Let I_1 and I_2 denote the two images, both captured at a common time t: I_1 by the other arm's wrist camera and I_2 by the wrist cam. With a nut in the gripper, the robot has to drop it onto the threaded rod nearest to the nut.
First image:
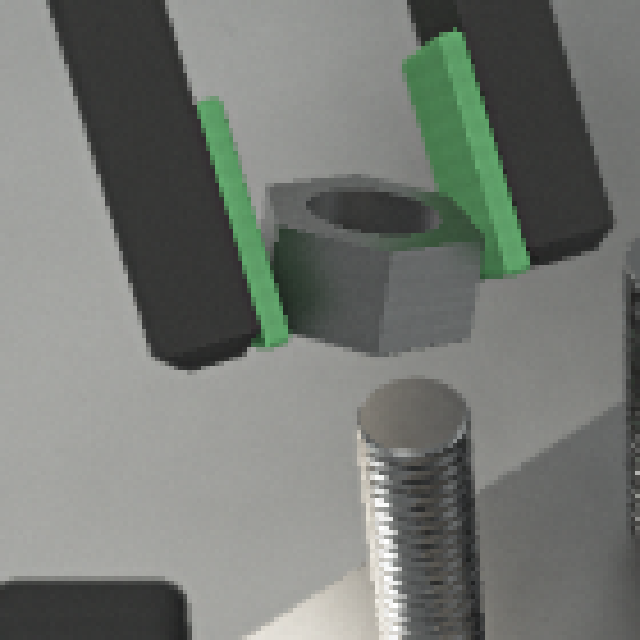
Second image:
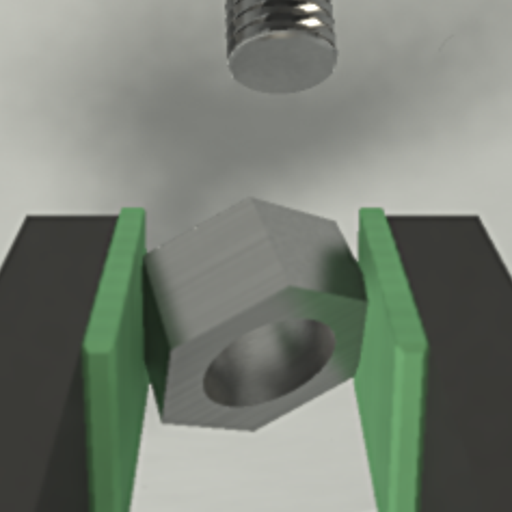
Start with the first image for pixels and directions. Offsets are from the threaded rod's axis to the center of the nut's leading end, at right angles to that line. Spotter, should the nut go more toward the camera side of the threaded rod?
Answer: No
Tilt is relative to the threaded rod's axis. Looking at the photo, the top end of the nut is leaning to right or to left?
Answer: right
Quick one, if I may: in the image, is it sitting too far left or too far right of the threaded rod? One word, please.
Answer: left
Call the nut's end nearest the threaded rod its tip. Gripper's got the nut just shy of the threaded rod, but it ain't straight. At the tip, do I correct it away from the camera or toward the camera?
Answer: Away
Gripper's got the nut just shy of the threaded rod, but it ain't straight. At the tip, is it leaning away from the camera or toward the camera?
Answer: Toward
